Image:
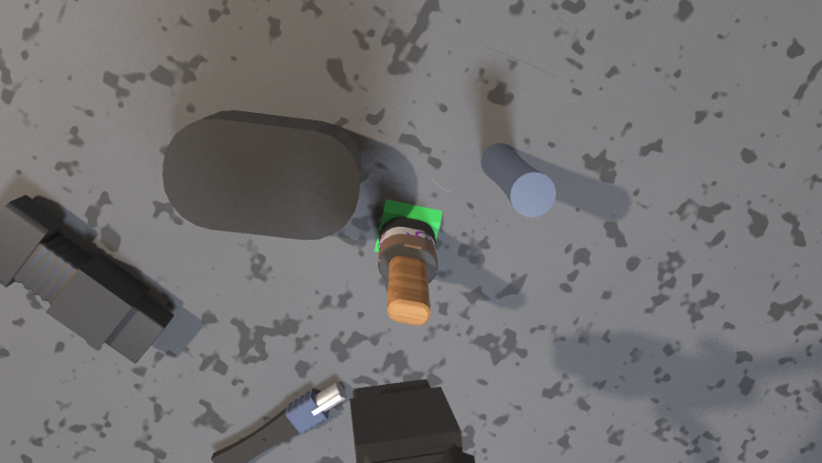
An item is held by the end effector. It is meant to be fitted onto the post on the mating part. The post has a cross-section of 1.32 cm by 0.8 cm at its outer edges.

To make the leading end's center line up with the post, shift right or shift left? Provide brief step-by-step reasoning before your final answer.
Leading end at (392, 408), post at (409, 313)
Gap along the axis ≈ 44.0 mm
Pushed straight on, it lands at (393, 318)
Its miss has a component of 15.3 px left
Scale that way ≈ 3.31 px/mm
Offset = 15.3 / 3.31 = 4.6 mm
So: Right
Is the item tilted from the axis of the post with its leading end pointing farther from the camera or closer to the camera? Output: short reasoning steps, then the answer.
If it were straight, the item would be seen about 37° from end-on
It's seen about 25° from end-on
Its back end leans 37 - 25 = 12° closer to the camera, so its leading end points farther from the camera
So: Farther
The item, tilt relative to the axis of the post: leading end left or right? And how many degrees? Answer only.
Left, 7°
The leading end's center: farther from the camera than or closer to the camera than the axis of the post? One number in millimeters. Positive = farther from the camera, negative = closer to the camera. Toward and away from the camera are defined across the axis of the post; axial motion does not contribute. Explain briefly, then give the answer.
Leading end at (392, 408), post at (409, 313)
Gap along the axis ≈ 44.0 mm
Pushed straight on, it lands at (393, 318)
Its miss has a component of 4.2 px farther from the camera
Scale that way ≈ 2.9 px/mm
Offset = 4.2 / 2.9 = 1.4 mm
So: 1.4
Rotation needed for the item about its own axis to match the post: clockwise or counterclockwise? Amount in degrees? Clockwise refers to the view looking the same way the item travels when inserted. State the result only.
Clockwise, 17°
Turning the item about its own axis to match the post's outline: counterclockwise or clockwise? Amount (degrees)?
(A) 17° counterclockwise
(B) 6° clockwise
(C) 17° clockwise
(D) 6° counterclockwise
C
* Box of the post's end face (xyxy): [390, 303, 427, 324]
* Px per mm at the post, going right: 3.3
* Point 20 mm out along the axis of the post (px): (410, 350)
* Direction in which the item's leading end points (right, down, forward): [-0.14, -0.17, 0.98]
